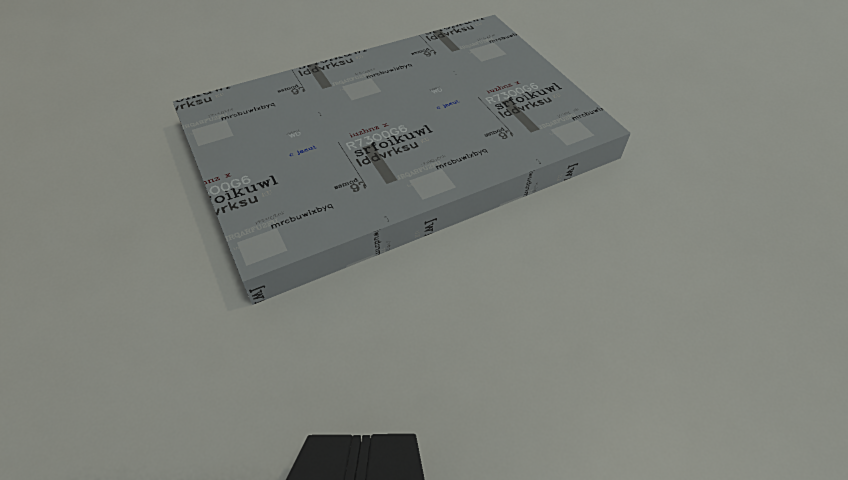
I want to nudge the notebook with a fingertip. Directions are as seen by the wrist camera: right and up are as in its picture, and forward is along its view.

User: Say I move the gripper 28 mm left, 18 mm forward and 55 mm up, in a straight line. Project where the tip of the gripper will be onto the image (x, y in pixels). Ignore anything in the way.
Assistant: (253, 209)

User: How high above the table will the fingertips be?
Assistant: 27 mm

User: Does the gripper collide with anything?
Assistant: No.
